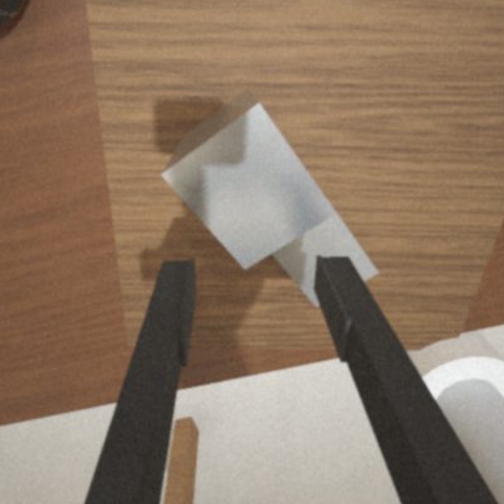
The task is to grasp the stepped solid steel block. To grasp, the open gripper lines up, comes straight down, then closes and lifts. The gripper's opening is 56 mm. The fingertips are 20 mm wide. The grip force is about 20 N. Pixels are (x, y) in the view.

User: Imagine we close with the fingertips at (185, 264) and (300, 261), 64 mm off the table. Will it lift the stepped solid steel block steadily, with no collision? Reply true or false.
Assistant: false
